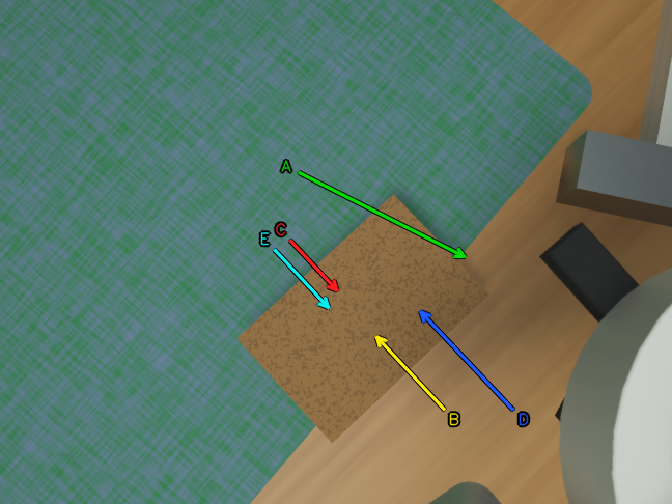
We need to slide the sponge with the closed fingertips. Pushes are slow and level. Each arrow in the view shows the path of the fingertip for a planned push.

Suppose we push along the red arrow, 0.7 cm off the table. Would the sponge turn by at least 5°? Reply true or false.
false
